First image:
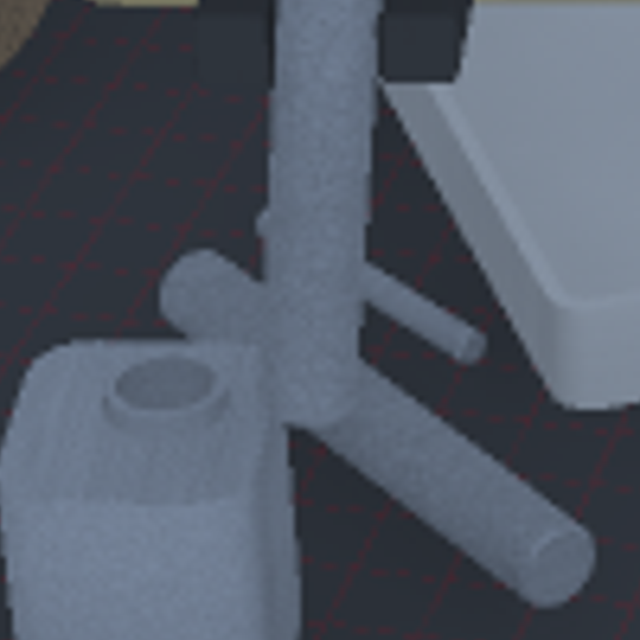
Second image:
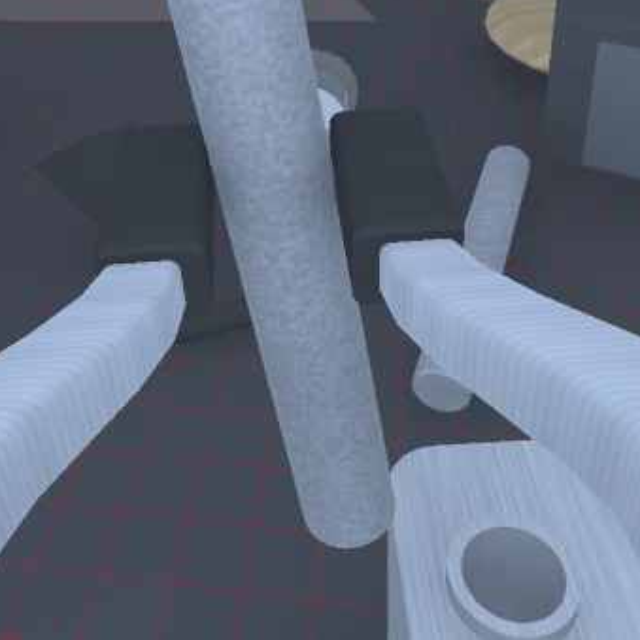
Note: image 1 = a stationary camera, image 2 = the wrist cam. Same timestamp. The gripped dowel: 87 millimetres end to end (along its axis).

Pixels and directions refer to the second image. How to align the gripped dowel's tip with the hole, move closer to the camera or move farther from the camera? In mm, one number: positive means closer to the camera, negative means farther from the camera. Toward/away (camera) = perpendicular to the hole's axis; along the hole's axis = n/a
3.4
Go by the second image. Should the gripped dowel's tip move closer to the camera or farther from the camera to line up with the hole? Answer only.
closer
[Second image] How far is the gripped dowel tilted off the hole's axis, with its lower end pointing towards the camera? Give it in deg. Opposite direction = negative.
1
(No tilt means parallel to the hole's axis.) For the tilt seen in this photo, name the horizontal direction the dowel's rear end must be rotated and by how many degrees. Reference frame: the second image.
Right, 8°
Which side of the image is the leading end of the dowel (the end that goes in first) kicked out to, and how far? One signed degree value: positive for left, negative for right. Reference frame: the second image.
-8°
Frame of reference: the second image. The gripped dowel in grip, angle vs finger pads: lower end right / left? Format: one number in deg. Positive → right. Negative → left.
7
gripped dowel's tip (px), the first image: (306, 401)
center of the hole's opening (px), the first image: (165, 383)
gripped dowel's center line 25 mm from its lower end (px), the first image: (316, 231)
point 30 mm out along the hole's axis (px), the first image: (143, 172)
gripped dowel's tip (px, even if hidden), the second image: (350, 510)
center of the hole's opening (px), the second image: (513, 572)
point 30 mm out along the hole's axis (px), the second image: (535, 398)
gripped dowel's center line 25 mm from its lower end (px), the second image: (316, 363)
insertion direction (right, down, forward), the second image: [0.07, 0.86, 0.51]
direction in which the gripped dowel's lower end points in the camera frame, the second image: [0.20, 0.87, 0.46]
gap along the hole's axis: 2.9 mm
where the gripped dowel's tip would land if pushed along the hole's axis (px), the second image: (350, 524)
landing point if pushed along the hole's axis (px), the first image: (308, 420)
